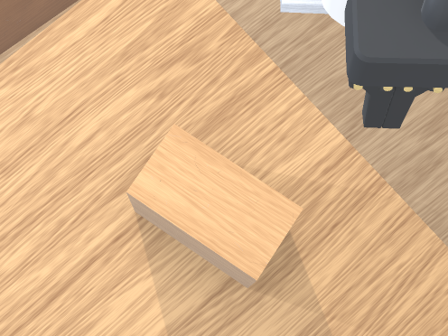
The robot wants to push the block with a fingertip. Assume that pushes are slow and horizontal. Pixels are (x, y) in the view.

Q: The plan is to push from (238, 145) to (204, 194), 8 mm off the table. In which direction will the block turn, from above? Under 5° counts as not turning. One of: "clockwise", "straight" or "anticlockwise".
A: anticlockwise
